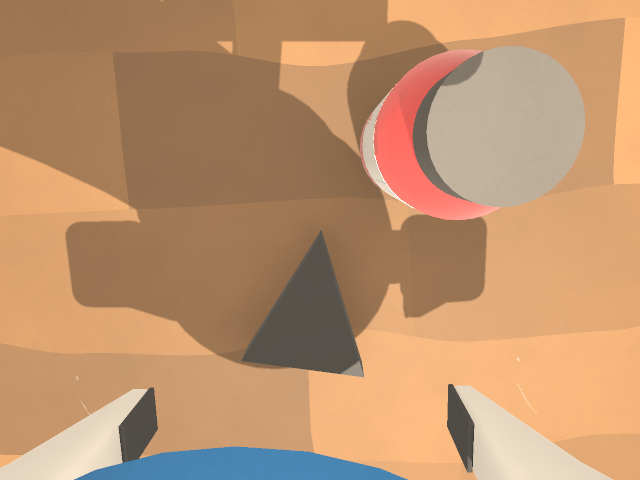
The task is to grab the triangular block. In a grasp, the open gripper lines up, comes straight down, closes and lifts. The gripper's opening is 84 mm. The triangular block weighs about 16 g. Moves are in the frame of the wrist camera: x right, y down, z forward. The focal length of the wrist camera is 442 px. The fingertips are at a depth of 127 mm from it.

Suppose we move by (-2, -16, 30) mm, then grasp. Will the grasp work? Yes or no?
No
